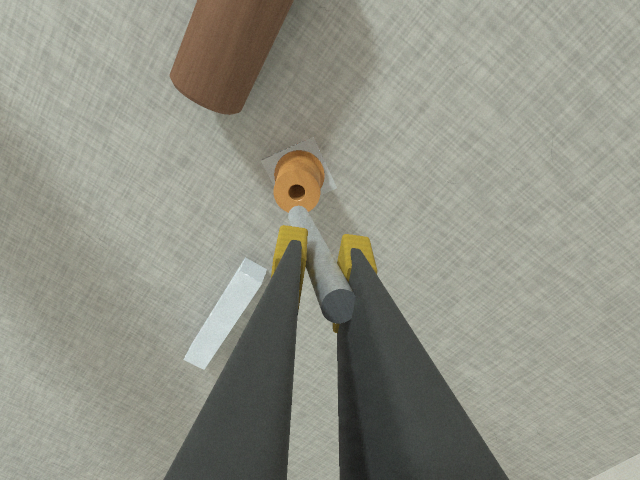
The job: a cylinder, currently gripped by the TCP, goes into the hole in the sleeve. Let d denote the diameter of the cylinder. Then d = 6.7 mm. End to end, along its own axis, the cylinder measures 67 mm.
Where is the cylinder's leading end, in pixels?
(298, 215)
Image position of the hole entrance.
(296, 192)
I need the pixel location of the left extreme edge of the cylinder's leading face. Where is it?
(288, 214)
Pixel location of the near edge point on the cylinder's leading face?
(299, 205)
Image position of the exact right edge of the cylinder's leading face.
(308, 216)
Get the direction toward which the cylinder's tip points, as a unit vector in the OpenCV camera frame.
[-0.16, -0.29, 0.94]
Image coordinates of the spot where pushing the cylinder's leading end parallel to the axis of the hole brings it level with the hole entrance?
(303, 177)
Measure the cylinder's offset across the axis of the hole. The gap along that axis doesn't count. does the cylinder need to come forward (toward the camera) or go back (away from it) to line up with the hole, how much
back, 7 mm
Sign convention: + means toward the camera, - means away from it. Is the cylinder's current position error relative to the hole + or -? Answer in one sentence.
The error is +.
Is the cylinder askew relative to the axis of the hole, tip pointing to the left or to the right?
left
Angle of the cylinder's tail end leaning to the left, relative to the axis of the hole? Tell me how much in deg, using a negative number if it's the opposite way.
-8
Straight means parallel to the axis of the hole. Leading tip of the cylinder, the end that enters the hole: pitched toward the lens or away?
Away
